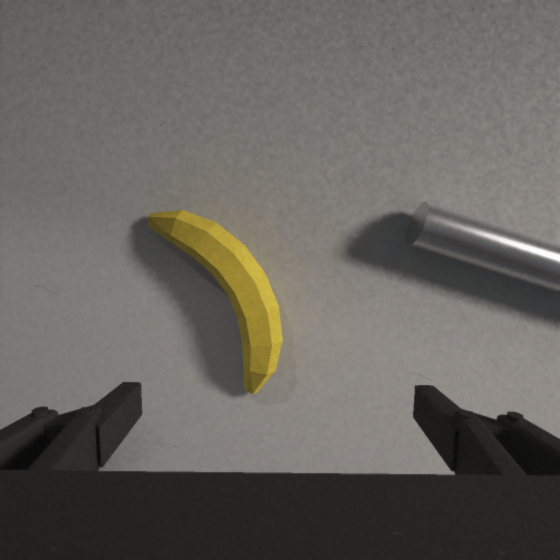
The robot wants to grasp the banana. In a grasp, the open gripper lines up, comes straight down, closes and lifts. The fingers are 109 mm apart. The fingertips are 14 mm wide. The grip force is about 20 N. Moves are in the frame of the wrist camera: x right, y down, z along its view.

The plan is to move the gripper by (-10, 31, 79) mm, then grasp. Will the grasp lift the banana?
No.

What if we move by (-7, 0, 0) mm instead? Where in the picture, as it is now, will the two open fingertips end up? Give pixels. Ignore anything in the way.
(125, 398) and (397, 401)

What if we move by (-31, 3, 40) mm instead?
(109, 379) and (323, 382)
